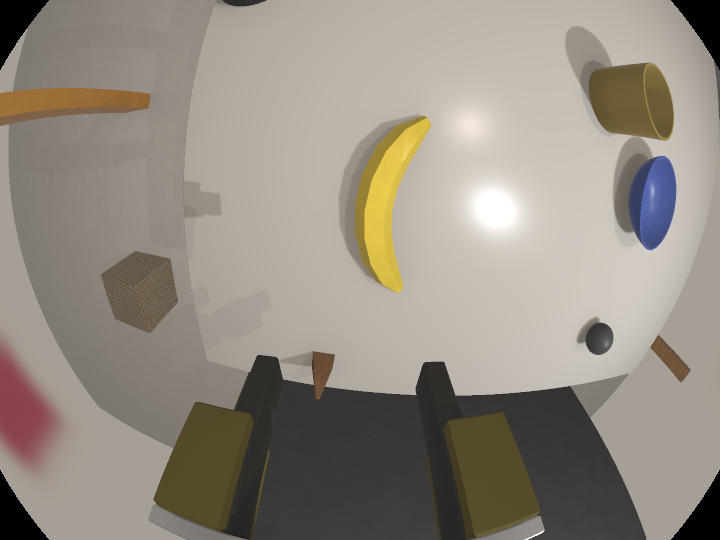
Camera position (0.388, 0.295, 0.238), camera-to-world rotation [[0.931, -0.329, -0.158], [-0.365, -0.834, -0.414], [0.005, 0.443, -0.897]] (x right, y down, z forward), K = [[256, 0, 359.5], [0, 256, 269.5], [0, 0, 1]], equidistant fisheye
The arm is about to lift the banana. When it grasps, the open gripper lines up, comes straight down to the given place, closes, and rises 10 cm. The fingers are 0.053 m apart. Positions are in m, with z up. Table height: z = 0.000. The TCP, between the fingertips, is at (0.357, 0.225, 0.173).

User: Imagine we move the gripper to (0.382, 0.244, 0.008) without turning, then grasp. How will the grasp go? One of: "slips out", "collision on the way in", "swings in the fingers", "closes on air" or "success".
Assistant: success
